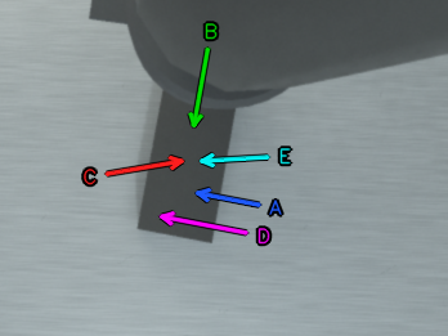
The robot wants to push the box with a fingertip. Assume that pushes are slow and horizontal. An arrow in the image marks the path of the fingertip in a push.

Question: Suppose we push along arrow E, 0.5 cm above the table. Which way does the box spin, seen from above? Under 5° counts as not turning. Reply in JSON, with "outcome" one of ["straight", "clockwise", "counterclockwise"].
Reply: {"outcome": "straight"}
